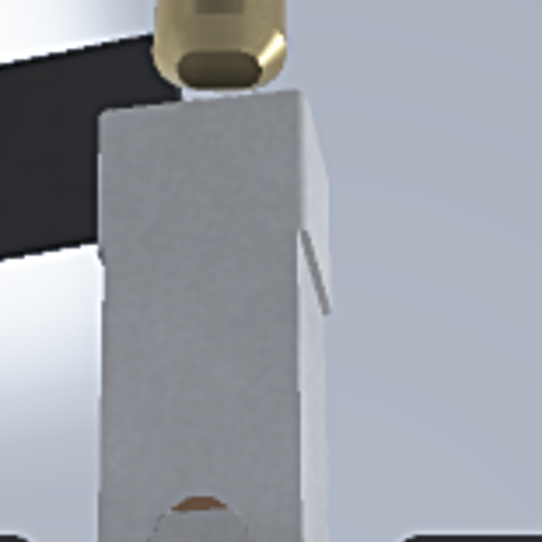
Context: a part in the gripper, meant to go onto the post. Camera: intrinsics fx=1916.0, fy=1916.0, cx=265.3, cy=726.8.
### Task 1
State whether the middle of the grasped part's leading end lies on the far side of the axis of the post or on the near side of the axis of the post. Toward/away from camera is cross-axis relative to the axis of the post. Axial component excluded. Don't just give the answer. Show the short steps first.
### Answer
Leading end at (216, 147), post at (219, 70)
Gap along the axis ≈ 1.6 mm
Pushed straight on, it lands at (217, 131)
Its miss has a component of 61.0 px to the far side
Scale that way ≈ 11.59 px/mm
Offset = 61.0 / 11.59 = 5.3 mm
Answer: Far side
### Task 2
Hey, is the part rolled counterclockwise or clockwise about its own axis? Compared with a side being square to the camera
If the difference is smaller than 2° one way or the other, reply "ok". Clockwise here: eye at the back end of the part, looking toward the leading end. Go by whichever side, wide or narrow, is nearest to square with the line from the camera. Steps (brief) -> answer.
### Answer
Across its leading end, its midline runs from (117, 158) to (317, 135)
Square to the camera, that would run from (114, 146) to (318, 147)
So it's rolled about 11° counterclockwise
Answer: Counterclockwise
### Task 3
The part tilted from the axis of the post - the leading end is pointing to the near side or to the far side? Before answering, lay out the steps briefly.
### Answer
If it were straight, the part would be seen about 43° from end-on
It's seen about 56° from end-on
Its back end leans 56 - 43 = 13° to the far side, so its leading end points to the near side
Answer: Near side
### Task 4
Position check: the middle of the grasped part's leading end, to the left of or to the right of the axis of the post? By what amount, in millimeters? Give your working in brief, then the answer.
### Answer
Leading end at (216, 147), post at (219, 70)
Gap along the axis ≈ 1.6 mm
Pushed straight on, it lands at (217, 131)
Its miss has a component of 1.0 px left
Scale that way ≈ 14.69 px/mm
Offset = 1.0 / 14.69 = 0.1 mm
Answer: 0.1 mm left
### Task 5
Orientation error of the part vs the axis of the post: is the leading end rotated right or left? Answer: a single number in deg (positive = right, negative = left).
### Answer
-1
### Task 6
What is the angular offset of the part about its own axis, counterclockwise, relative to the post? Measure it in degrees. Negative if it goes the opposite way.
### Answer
11
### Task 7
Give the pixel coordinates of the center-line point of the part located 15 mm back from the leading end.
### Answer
(217, 341)
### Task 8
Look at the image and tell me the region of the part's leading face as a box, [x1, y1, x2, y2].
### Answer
[96, 84, 329, 203]
